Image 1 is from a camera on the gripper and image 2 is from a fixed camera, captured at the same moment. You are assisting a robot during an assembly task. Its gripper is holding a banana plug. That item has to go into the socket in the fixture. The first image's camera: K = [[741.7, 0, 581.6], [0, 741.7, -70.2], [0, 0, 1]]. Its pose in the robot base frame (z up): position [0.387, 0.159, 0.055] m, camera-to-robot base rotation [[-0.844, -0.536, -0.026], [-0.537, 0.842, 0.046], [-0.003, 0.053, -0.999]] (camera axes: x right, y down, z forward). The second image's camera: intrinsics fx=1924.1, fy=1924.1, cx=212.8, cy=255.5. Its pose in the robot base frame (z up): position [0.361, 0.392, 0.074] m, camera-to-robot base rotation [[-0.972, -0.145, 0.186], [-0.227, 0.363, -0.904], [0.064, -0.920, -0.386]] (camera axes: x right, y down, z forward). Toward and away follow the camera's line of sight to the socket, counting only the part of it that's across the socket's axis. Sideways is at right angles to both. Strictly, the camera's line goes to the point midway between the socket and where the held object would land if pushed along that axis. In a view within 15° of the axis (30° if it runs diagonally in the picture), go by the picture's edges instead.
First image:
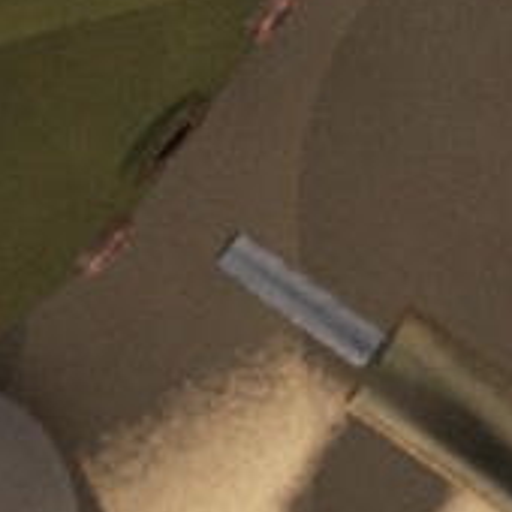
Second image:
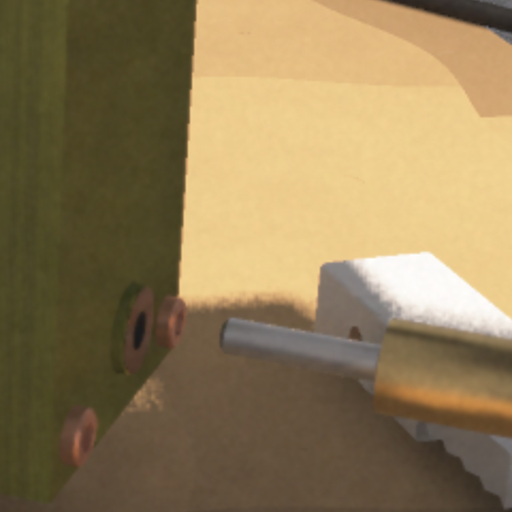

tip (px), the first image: x=227, y=243
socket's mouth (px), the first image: x=173, y=142
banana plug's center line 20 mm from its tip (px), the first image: x=395, y=363
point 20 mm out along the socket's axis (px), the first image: x=336, y=258
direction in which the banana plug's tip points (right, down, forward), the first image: [-0.81, -0.59, -0.03]
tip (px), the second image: x=223, y=334
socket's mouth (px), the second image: x=139, y=330
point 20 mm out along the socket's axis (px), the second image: x=312, y=363
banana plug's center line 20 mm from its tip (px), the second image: x=403, y=368
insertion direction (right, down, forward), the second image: [-0.95, -0.17, 0.25]
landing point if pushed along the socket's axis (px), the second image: x=130, y=317
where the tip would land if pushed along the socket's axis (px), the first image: x=136, y=179
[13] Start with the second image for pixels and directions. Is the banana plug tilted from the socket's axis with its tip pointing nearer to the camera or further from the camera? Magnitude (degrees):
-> 0 degrees
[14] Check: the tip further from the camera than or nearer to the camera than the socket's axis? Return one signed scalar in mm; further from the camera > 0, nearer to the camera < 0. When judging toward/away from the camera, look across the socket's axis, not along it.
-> -4.3
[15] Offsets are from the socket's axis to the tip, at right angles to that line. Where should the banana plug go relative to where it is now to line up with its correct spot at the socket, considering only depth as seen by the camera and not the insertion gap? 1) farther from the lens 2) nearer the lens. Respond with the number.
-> 1
